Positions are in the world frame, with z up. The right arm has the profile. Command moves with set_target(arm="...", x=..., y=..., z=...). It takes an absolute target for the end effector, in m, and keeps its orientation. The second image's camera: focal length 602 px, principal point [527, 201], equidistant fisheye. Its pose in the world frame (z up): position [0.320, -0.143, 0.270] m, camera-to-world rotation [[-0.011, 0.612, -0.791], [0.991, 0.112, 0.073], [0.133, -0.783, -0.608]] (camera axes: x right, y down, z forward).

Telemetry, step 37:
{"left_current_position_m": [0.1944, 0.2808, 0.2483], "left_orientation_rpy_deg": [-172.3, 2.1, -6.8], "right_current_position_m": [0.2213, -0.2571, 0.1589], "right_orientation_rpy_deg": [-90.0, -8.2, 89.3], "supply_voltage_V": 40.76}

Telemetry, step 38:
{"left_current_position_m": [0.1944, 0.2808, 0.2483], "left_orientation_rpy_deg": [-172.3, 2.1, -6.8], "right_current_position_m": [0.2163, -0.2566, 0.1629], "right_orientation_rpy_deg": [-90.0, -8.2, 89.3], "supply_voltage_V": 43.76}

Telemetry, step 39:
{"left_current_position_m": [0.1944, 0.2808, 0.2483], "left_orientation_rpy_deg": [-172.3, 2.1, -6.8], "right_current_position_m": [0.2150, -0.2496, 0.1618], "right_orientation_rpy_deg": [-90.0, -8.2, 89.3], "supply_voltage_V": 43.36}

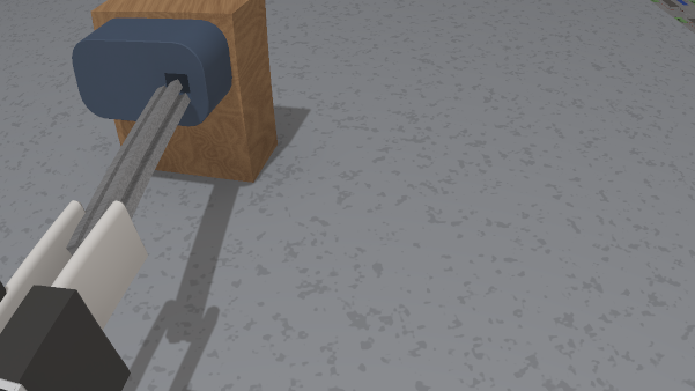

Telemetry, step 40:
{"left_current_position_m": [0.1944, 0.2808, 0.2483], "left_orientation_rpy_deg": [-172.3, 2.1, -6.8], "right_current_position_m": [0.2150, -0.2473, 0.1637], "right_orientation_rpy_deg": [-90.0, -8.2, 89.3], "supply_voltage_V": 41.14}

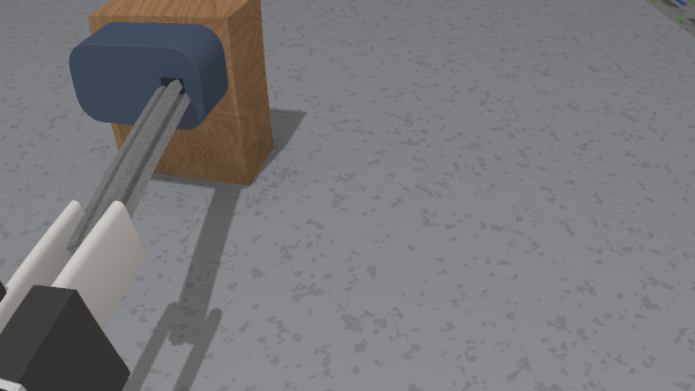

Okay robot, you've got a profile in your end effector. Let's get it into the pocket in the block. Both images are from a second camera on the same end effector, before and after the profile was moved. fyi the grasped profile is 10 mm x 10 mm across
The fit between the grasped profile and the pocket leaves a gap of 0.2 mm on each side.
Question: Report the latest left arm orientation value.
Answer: [-172.3, 2.1, -6.8]
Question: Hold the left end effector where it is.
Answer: set_target(arm="left", x=0.1944, y=0.2808, z=0.2483)
